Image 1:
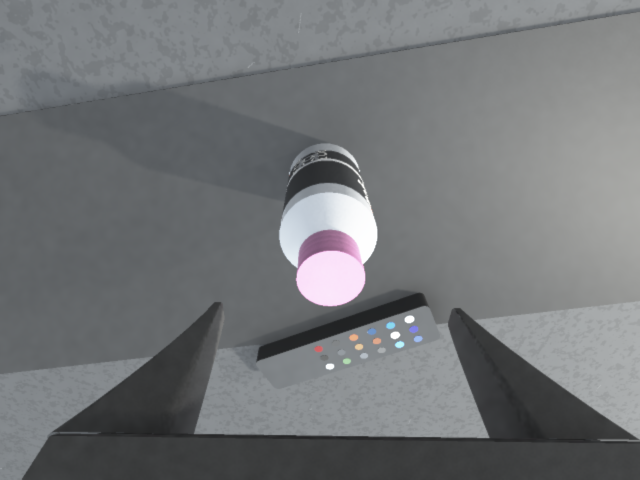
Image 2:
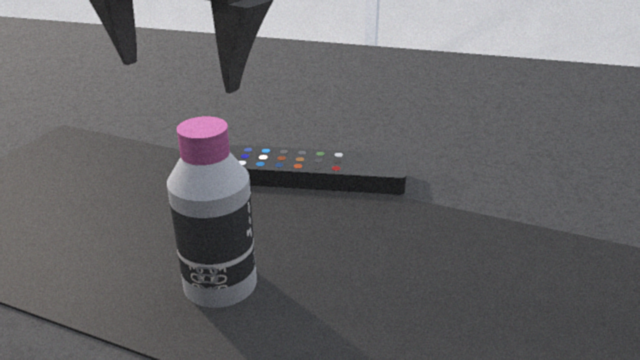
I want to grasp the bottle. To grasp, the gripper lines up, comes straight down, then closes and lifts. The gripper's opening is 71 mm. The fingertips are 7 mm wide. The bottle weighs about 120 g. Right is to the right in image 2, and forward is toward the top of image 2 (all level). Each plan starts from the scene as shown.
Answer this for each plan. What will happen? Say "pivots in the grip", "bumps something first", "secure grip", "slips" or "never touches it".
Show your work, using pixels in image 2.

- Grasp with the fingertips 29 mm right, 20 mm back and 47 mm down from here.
Open fingertips: [188, 158] and [291, 196]
Their height above the table: 99 mm
Way in: a finger hits the bottle at [187, 133].
Answer: bumps something first

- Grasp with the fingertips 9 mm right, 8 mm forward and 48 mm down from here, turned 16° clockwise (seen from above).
Open fingertips: [177, 131] and [242, 176]
Their height above the table: 98 mm
Way in: clear.
The fingers overlap it by 15 mm from their tips.
Width at the pads: 27 mm
Once gripped, the pads press on it head-on.
Weight: about 120 g
Center of mass: [213, 221], 0 mm horizontally from the middle of where it's gripped
The pads can hold that.
Answer: secure grip
